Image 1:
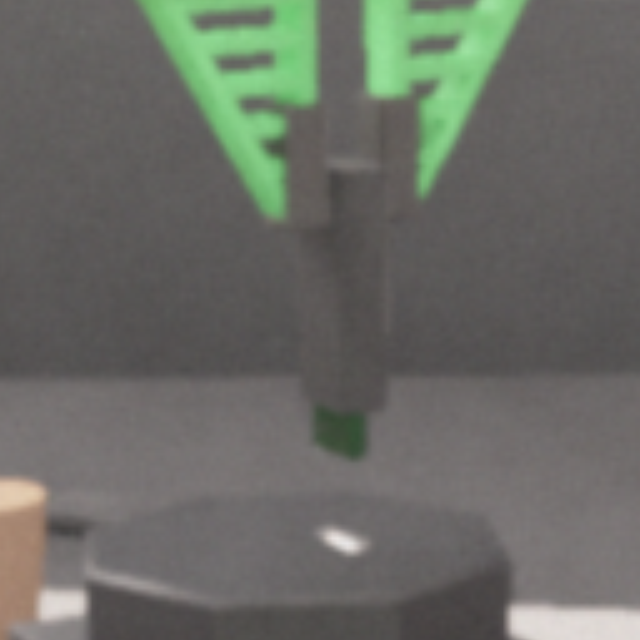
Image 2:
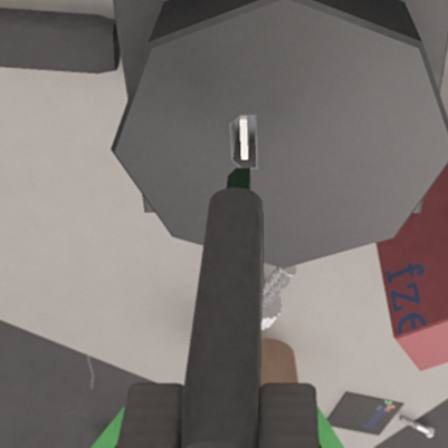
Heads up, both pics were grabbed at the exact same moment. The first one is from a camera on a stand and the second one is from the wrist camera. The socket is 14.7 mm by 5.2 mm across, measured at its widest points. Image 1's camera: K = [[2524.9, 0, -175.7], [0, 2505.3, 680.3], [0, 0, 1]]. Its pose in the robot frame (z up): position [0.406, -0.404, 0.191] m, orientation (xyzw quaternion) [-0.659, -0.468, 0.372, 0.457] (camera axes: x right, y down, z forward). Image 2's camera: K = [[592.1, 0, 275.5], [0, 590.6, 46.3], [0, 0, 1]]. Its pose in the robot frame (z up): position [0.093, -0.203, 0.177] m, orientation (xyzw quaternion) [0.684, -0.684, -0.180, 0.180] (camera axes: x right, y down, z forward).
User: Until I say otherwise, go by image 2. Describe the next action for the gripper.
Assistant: It's lined up and straight, so push it straight in.
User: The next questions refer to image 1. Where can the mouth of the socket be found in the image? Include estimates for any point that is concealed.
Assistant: (343, 538)
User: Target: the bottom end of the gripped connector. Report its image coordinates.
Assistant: (343, 452)
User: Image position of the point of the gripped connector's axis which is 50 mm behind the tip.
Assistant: (343, 169)
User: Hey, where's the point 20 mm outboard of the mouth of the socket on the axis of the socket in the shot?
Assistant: (343, 429)
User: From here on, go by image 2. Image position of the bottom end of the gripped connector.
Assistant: (239, 193)
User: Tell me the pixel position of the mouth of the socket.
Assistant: (243, 142)
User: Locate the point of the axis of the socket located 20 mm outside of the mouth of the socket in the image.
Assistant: (238, 207)
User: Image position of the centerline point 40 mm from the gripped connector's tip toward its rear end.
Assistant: (224, 392)
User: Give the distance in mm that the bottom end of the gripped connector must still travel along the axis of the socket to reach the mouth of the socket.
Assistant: 16 mm
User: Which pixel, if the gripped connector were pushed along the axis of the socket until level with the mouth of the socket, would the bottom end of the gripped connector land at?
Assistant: (243, 143)
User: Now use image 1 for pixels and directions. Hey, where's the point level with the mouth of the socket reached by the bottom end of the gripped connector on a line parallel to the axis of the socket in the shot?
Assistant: (343, 537)
